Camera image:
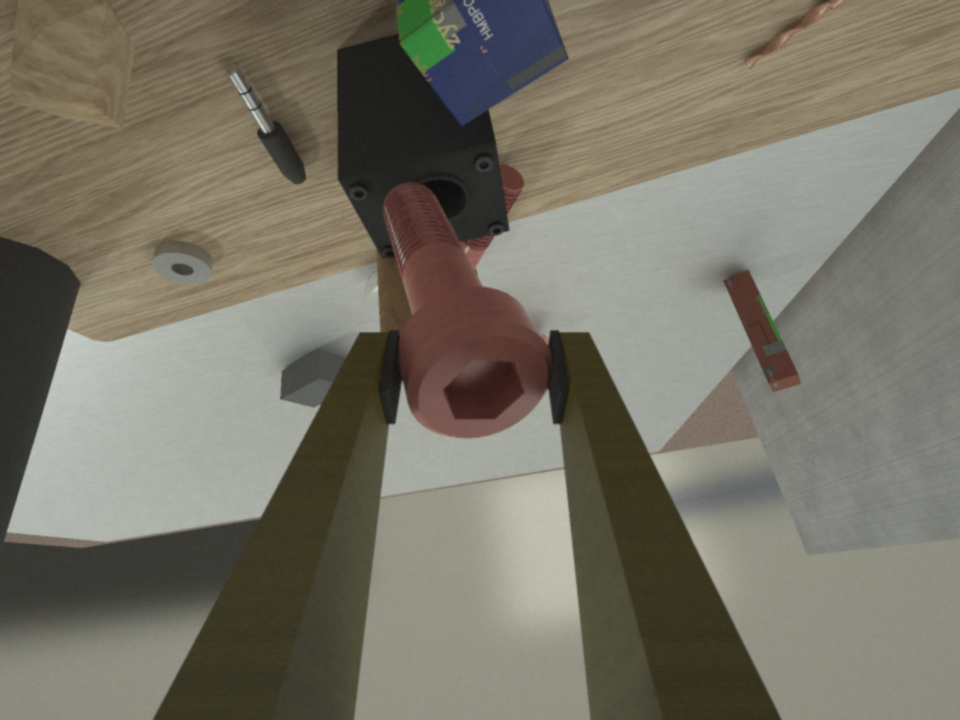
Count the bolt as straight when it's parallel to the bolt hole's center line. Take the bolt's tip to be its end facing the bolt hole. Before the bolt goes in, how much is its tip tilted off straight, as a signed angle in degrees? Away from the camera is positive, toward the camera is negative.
+24°

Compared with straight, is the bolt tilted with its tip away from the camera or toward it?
It's tilted with its tip away from the camera.

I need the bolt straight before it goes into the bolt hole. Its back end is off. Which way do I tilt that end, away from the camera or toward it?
Away from the camera.

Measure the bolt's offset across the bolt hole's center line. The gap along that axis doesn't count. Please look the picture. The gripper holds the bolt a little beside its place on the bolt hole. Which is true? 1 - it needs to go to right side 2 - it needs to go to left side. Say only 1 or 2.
1

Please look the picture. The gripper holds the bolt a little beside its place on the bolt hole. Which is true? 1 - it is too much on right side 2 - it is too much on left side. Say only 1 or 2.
2

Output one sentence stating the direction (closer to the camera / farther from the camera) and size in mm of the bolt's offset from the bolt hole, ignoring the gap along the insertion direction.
The bolt is 4.7 mm closer to the camera.

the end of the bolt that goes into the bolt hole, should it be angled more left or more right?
right

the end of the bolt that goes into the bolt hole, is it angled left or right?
left

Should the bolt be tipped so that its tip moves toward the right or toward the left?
Its tip should move toward the right.
